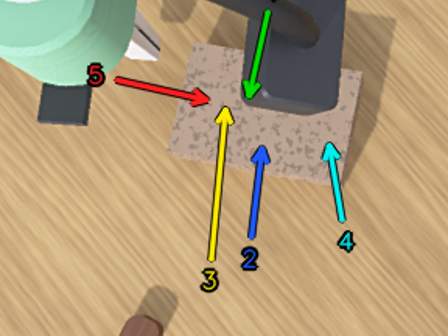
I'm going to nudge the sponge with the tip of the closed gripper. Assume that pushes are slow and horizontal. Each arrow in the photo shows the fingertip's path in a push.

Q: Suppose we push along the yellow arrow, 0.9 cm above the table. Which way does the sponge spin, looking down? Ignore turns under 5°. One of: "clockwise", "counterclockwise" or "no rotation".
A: clockwise
